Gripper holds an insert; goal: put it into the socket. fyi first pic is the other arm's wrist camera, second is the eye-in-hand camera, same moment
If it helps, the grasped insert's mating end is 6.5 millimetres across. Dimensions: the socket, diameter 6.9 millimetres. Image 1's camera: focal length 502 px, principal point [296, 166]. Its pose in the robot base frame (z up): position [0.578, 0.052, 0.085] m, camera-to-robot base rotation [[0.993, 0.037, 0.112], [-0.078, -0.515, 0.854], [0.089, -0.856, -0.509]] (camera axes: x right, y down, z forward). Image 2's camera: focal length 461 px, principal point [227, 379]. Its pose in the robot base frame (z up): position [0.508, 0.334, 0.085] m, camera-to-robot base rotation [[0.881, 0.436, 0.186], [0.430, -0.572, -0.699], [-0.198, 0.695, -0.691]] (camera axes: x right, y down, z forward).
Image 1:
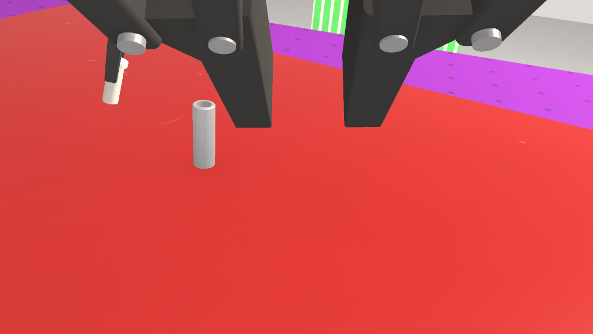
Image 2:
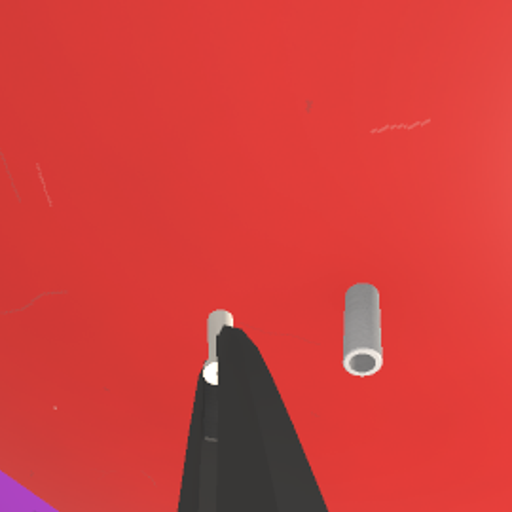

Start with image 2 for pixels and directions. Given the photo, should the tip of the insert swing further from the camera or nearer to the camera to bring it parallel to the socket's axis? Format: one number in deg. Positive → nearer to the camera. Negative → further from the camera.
-4.0
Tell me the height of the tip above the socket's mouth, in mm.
2.5
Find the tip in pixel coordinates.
[220, 319]
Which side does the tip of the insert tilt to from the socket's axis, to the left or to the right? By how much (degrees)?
13.2° left
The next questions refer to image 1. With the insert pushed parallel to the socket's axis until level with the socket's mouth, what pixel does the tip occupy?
[110, 106]
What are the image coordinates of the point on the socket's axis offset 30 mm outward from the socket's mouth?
[203, 39]
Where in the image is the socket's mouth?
[203, 104]
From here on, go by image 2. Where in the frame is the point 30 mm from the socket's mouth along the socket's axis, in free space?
[362, 452]
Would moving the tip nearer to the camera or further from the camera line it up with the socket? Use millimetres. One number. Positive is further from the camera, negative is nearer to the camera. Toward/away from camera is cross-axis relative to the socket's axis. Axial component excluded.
10.1
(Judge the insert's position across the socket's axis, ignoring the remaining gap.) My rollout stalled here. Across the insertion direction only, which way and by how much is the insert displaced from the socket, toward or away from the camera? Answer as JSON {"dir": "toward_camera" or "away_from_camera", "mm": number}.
{"dir": "toward_camera", "mm": 10.1}
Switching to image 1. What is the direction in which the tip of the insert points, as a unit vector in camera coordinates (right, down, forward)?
[-0.32, 0.84, 0.44]
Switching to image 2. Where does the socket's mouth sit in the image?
[362, 363]
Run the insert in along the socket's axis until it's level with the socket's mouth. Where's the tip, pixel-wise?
[222, 313]
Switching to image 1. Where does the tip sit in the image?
[110, 101]
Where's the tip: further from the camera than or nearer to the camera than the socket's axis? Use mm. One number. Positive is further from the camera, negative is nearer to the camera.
-0.3
